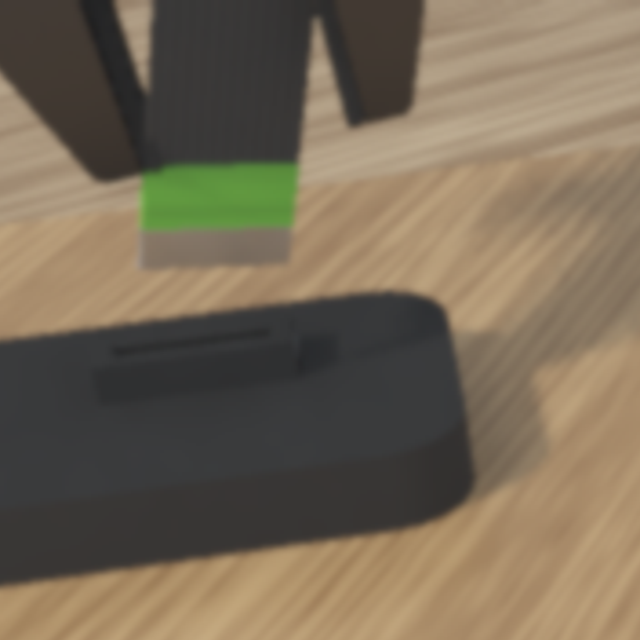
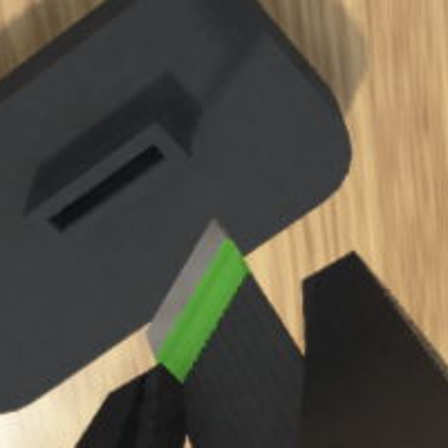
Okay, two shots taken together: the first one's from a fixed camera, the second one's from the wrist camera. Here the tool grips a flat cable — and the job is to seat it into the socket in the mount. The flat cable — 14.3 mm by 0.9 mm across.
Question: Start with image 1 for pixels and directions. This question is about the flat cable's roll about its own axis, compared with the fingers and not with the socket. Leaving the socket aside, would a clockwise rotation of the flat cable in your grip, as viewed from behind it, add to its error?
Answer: No

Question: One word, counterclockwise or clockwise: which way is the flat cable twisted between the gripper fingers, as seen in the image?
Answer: counterclockwise

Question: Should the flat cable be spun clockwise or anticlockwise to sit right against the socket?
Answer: clockwise

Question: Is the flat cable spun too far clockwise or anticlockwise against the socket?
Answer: anticlockwise

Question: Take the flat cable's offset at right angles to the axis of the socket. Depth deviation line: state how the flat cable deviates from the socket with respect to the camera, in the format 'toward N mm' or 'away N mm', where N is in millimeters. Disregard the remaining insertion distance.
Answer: toward 8.7 mm

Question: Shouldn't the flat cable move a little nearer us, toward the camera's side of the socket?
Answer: No

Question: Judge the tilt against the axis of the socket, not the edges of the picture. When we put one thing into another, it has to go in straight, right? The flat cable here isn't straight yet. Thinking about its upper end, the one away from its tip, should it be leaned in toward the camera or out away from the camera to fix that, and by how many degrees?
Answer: Out away from the camera, 8 degrees.

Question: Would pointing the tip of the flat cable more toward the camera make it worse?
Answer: No

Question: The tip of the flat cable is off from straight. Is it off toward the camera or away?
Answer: away

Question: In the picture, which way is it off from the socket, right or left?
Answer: right

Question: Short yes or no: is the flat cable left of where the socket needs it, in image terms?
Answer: No

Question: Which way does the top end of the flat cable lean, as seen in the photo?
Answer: Right

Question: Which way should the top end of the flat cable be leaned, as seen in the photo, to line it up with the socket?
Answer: Left

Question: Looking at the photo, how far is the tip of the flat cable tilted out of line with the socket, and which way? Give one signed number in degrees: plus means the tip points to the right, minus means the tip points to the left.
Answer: -15°
